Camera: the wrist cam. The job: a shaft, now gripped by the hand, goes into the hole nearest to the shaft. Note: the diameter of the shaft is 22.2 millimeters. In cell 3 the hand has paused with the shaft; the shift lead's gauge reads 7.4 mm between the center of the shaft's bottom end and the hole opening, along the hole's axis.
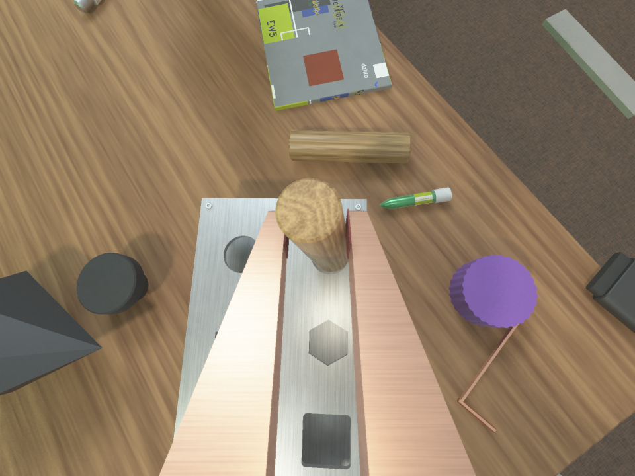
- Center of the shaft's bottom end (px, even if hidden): x=331, y=253
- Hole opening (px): x=329, y=255
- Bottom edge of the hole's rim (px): x=330, y=274
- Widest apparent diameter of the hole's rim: 38 px
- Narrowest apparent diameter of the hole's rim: 37 px
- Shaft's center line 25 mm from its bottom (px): x=327, y=245
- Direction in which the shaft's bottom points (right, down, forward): [0.13, 0.21, 0.97]
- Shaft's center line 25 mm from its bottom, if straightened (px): x=330, y=244
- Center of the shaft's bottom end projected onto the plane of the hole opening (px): x=331, y=255

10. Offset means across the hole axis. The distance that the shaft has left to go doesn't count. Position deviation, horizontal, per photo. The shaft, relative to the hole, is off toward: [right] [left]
Right

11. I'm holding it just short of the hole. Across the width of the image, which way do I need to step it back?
To the left.

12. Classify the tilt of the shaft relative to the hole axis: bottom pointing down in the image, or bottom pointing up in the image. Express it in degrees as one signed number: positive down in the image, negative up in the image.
-1

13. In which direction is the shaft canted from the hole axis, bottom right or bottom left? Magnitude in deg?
4° right

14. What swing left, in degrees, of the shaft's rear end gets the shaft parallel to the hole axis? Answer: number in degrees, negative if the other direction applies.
-4
